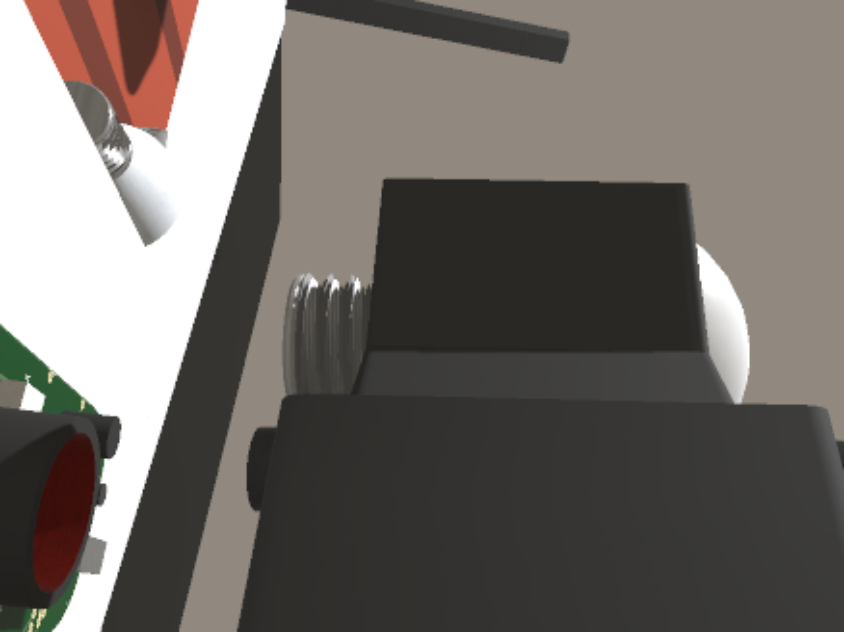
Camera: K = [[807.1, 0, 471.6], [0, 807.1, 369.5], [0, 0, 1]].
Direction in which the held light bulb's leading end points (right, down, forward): [-1.00, -0.05, -0.05]
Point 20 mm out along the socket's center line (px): [277, 534]
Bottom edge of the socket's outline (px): [52, 591]
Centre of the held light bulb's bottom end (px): [294, 340]
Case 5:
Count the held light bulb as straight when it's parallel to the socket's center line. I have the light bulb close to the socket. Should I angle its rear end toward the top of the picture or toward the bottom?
Bottom
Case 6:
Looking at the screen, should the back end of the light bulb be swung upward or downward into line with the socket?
downward
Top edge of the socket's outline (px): [81, 432]
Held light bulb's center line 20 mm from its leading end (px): [490, 349]
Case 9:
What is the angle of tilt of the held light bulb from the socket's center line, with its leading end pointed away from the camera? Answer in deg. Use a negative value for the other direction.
+6
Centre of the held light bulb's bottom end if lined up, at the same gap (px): [266, 533]
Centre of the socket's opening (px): [67, 511]
